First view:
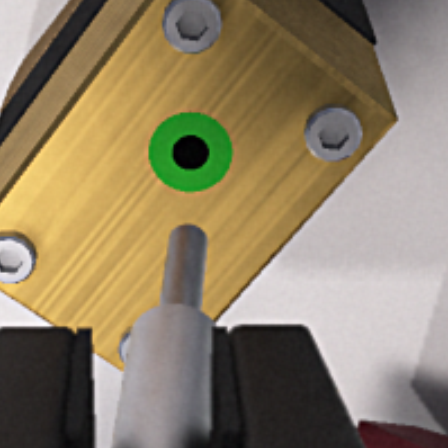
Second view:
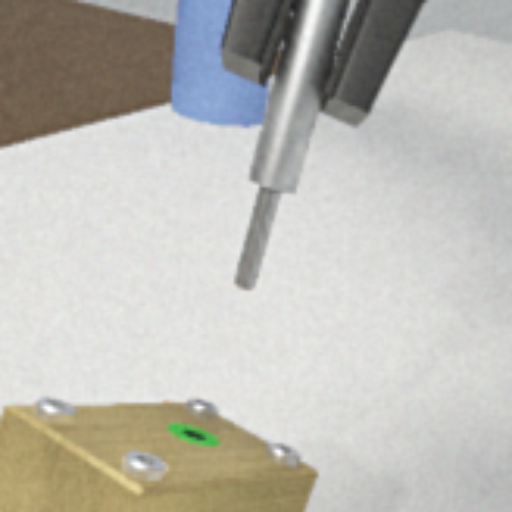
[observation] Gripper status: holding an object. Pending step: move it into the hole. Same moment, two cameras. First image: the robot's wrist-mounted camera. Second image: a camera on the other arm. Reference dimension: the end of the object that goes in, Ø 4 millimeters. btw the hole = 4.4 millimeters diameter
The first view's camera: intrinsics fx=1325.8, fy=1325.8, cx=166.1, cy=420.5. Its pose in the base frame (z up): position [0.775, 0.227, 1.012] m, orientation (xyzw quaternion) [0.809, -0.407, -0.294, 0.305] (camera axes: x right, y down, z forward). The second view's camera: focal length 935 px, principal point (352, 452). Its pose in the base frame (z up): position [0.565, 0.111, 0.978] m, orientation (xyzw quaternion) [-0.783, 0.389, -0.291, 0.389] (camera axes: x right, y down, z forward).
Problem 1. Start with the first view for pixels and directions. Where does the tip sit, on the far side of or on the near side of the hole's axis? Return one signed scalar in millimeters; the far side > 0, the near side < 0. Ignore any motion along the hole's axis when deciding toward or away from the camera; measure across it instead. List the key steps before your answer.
The first view: tip at (188, 238), hole at (190, 152)
The second view: tip at (243, 288), hole at (194, 435)
Let g be the gap along the axis, d the offset away from the first view's camera, and s the offset to the right in the first view
s ≈ 0.1 mm
In the first view it looks 8.4 mm out along the axis: 0.37 g + 0.93 d = 8.4
In the second view it looks 26.9 mm out along the axis: 0.96 g - 0.29 d = 26.9
Solving: g = 27.5 mm, d = -1.9 mm
Answer: -1.9

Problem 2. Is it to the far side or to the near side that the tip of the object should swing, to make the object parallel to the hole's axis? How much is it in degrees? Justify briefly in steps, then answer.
If it were straight, the object would be seen about 25° from end-on
It's seen about 31° from end-on
Its tail end leans 31 - 25 = 6° to the far side, so its tip points to the near side
Answer: 6° to the far side

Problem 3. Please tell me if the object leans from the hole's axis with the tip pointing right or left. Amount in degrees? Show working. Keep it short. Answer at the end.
Tip at (188, 238)
30 mm back along its center line: (165, 427)
If it were straight, that would be at (184, 397)
The difference has a component of 17.8 px left
At about 12.23 px/mm, that's 17.8 / 12.23 = 1.5 mm
Its tail end leans asin(1.5 / 30) = 3° that way, so its tip points right
Answer: 3° right
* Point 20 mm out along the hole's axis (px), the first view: (188, 223)
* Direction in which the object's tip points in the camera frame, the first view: [0.08, -0.63, 0.78]
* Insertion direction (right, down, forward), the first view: [0.03, -0.54, 0.84]
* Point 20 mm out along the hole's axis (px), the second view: (228, 330)
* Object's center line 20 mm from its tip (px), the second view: (274, 174)
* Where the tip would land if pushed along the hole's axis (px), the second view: (195, 432)
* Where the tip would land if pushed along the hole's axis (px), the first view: (191, 137)
